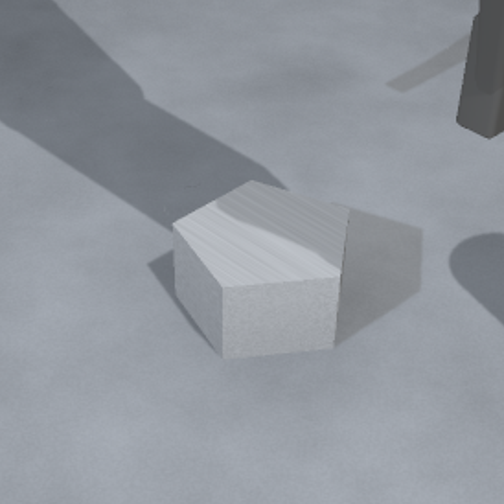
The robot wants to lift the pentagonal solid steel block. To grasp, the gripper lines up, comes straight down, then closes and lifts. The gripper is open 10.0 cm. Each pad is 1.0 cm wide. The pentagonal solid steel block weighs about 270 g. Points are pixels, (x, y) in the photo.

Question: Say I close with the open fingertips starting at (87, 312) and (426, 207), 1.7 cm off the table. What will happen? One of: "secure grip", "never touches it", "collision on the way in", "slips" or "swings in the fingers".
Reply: secure grip
